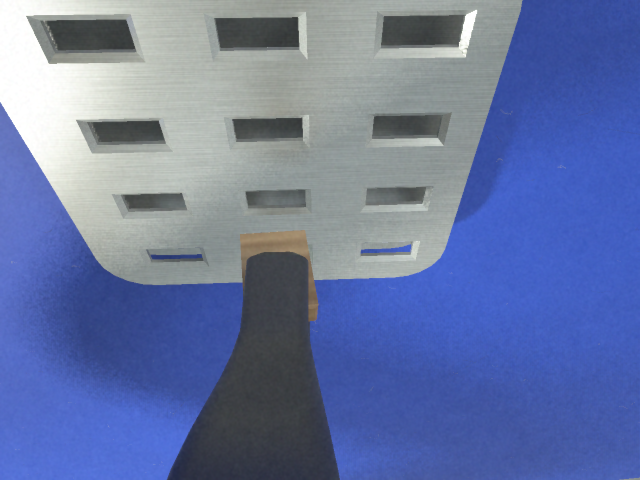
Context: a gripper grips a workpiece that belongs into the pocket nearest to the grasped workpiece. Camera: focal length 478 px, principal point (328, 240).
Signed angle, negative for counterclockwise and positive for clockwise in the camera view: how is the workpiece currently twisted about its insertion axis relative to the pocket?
4.4°
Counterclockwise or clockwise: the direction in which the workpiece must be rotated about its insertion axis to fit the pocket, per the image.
counterclockwise
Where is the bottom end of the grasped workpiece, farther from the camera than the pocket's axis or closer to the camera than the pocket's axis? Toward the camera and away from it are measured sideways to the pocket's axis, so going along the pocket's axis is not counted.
closer
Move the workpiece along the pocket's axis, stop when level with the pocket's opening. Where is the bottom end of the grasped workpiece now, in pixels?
(274, 190)
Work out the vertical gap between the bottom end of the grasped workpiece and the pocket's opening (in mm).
16.5 mm
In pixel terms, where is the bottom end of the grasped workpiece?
(272, 238)
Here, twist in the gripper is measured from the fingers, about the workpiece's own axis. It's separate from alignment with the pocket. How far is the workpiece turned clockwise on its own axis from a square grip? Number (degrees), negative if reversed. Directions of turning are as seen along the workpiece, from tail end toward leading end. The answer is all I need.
5.1
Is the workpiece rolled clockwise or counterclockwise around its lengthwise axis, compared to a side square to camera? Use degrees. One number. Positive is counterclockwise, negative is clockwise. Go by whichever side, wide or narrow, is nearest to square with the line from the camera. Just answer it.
-4.2
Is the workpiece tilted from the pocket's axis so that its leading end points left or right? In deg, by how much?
left, 6.4 degrees
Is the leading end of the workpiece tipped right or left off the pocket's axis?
left
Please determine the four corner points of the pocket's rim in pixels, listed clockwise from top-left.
(244, 194), (305, 193), (306, 210), (247, 211)
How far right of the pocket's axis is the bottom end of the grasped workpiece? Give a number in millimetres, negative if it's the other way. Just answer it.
-0.5
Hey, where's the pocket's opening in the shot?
(275, 202)
